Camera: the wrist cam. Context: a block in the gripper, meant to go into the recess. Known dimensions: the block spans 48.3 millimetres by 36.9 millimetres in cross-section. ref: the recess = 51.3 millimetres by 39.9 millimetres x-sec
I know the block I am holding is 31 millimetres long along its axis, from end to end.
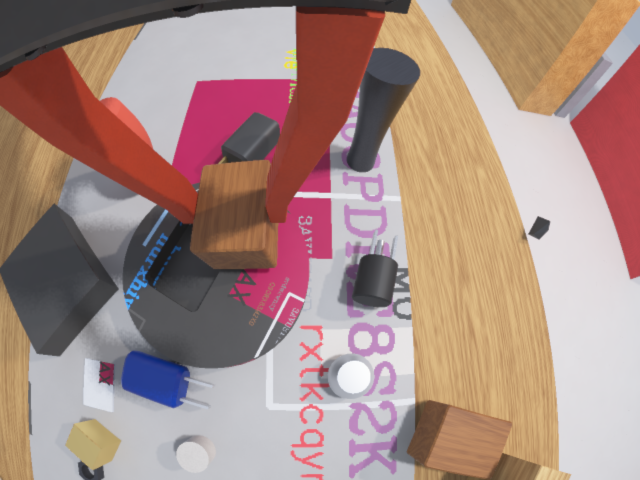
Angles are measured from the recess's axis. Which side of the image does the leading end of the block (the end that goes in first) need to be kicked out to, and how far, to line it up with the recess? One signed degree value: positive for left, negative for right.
8°

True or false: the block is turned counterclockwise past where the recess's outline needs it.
True

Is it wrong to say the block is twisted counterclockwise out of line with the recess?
No

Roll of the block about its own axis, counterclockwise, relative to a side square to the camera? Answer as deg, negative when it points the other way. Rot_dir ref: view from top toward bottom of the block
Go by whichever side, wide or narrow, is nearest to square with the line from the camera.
-36

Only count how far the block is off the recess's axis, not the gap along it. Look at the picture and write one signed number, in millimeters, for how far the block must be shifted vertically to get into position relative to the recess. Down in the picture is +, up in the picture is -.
+17.5 mm

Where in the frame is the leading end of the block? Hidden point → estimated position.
[246, 227]

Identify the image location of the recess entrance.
[189, 259]

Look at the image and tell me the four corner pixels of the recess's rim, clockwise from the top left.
[186, 209], [240, 237], [195, 314], [142, 280]

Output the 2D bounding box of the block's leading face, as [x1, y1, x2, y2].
[213, 189, 278, 268]

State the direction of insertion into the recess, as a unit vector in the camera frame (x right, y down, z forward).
[-0.08, 0.36, 0.93]

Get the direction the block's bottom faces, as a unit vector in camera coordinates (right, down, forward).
[0.06, 0.35, 0.93]

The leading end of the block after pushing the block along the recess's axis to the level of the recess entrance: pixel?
[248, 232]

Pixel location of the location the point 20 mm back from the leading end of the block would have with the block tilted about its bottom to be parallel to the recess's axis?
[241, 212]
